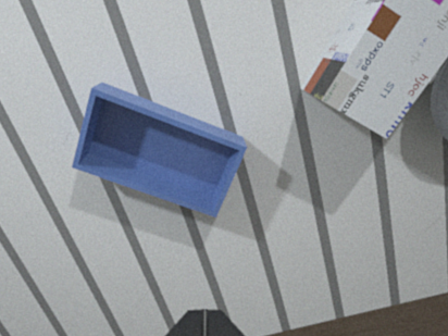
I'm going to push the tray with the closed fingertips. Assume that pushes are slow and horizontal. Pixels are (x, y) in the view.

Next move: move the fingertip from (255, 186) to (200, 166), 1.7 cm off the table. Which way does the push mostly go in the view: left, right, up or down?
left

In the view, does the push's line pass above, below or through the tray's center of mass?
Through it

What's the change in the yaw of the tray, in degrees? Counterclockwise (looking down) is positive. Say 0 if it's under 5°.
0
